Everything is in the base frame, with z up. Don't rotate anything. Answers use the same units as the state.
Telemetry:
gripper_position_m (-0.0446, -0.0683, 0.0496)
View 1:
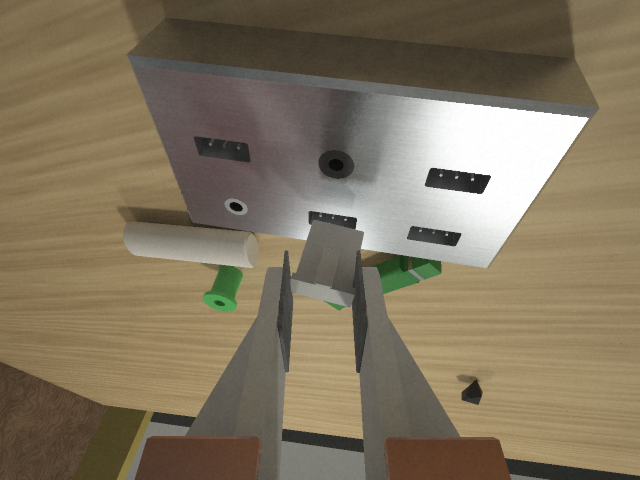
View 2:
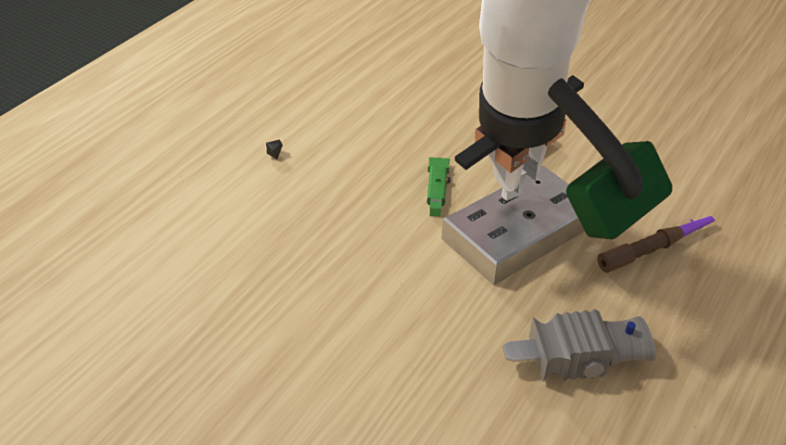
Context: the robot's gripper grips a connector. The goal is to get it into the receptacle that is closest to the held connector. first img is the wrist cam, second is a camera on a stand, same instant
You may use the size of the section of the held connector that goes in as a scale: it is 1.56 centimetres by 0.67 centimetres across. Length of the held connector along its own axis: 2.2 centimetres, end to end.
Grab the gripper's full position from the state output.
(-0.0446, -0.0683, 0.0496)
